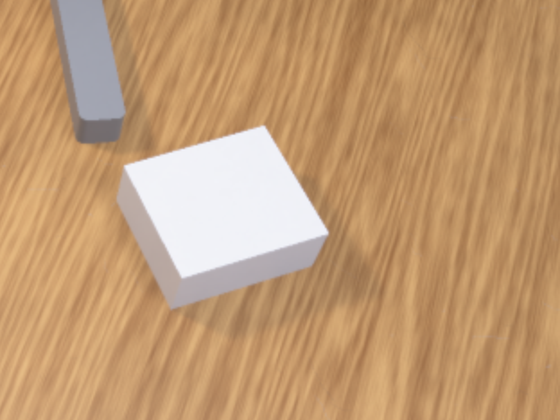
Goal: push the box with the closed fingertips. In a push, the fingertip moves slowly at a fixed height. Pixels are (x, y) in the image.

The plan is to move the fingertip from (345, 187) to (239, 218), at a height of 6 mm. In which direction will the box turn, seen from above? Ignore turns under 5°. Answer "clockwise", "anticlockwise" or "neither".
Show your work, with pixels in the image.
In the image, it goes mostly left.
The center of mass is at (218, 216). Projected to the push's height, it's at (214, 226).
The push's line passes through the center of mass.
Pushing left, through the center of mass, slides it with almost no turn.
Answer: neither
